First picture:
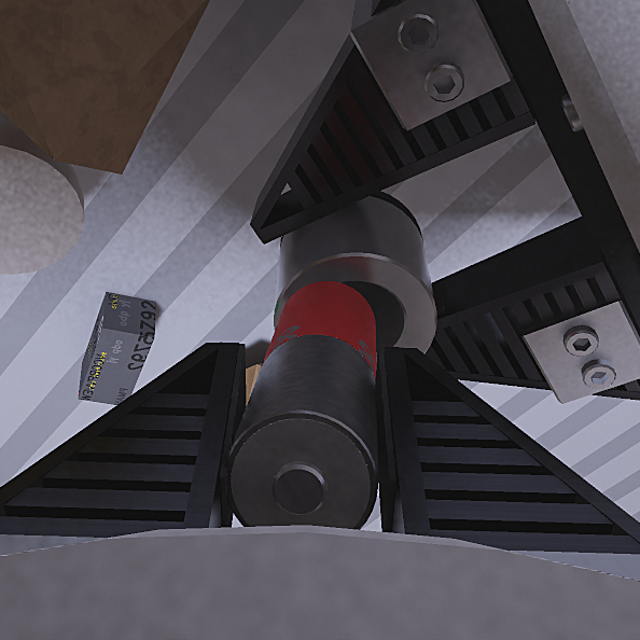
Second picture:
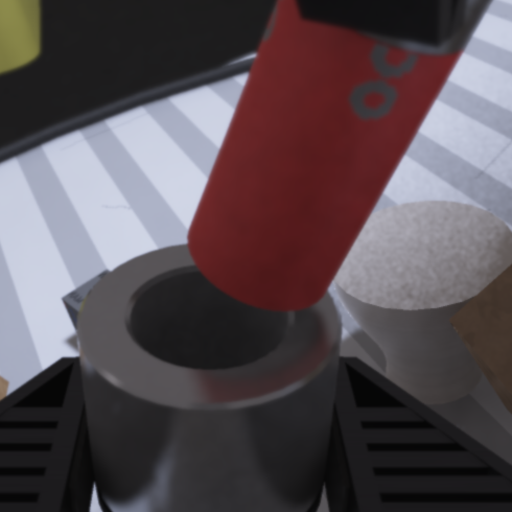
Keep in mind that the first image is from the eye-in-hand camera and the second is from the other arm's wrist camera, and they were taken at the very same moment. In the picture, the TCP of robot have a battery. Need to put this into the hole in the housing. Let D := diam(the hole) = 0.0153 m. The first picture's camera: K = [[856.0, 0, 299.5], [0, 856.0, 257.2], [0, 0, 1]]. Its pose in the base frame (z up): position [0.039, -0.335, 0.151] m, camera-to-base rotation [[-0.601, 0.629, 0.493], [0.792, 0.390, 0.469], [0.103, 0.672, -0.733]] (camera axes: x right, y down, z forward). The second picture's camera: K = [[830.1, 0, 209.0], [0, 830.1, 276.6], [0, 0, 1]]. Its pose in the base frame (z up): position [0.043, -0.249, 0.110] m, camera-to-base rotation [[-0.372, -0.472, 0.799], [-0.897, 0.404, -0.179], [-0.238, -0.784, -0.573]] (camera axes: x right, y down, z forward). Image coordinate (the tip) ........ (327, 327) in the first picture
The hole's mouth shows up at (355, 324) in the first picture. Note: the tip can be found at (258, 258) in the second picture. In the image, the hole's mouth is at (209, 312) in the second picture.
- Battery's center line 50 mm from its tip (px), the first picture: (300, 484)
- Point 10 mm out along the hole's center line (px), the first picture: (357, 364)
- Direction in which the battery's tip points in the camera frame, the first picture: [0.08, -0.21, 0.97]
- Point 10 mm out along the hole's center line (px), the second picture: (209, 224)
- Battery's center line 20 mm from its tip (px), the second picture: (344, 78)
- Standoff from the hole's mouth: 4.8 mm
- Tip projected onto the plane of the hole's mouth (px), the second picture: (256, 298)
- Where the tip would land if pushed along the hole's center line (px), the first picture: (327, 308)
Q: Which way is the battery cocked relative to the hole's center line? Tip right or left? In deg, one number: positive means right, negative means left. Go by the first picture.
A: 2
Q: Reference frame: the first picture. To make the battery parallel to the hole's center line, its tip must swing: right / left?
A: Left
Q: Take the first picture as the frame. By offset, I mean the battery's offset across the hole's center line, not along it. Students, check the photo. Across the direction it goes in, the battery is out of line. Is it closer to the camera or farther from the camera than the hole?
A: Closer
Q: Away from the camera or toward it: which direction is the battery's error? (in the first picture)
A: Toward the camera.
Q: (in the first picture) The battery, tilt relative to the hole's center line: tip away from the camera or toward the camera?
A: Away
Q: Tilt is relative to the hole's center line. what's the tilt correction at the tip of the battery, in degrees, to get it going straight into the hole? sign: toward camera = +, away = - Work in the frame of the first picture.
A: +19°
